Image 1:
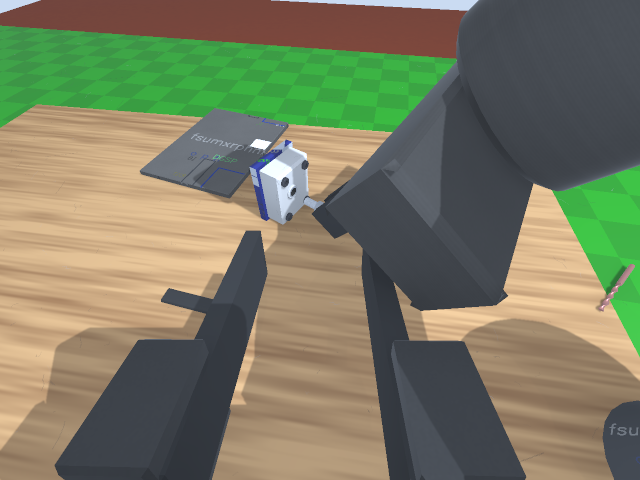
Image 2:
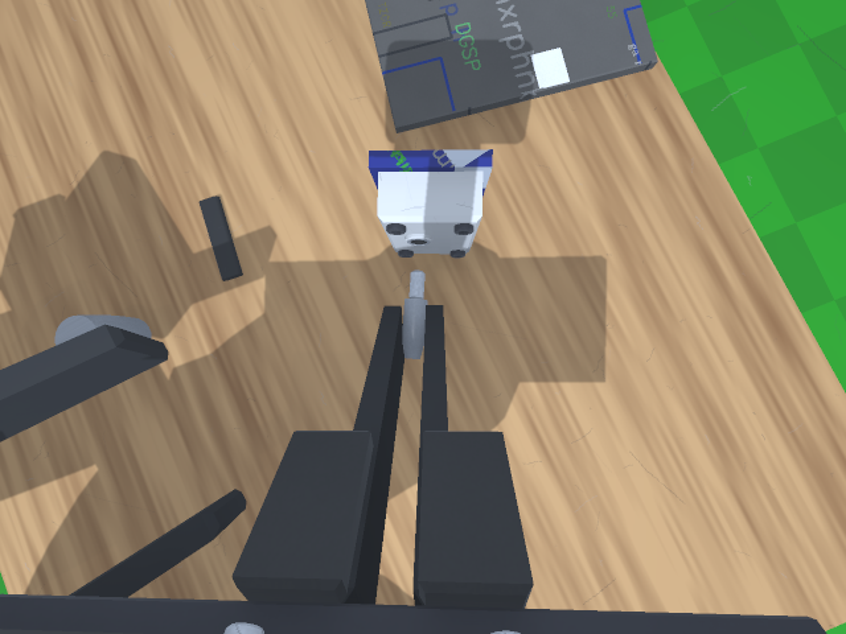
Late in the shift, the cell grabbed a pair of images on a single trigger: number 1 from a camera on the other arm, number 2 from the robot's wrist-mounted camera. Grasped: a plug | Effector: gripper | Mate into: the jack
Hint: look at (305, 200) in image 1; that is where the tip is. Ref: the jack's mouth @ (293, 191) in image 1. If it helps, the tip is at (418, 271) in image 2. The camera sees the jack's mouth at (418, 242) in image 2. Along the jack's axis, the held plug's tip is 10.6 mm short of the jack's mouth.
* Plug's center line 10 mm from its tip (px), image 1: (316, 206)
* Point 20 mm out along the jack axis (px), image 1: (316, 202)
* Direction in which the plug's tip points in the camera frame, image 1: [-0.80, -0.46, 0.39]
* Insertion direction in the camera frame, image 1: [-0.83, -0.44, 0.35]
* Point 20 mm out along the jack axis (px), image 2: (417, 295)
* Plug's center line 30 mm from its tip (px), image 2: (413, 350)
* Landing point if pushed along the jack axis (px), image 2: (418, 244)
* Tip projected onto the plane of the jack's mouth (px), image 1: (293, 194)
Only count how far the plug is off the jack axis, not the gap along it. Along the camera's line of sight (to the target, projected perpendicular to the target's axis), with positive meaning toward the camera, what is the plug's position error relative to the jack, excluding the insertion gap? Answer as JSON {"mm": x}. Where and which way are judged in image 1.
{"mm": -2}
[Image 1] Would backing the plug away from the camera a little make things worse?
Yes
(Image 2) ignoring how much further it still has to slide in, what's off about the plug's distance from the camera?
it's too far
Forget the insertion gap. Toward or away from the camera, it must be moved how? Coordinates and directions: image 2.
Toward the camera
